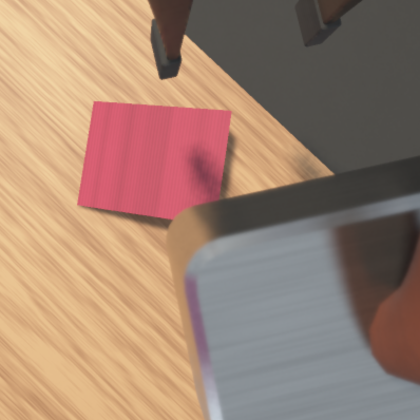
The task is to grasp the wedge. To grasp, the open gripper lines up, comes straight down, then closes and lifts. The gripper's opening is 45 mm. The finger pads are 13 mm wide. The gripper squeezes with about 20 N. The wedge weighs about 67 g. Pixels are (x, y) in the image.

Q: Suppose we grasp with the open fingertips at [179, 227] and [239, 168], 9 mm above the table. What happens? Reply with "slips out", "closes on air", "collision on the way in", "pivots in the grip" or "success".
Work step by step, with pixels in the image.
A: Way in: a finger hits the wedge at [171, 218].
Answer: collision on the way in
